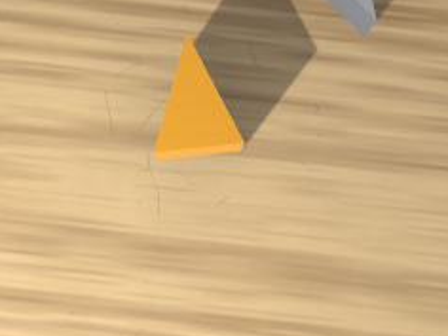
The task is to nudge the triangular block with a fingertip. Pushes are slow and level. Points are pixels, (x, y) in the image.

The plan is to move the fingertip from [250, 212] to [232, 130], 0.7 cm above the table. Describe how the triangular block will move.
It slides, and turns counterclockwise by about 40° (seen from above).
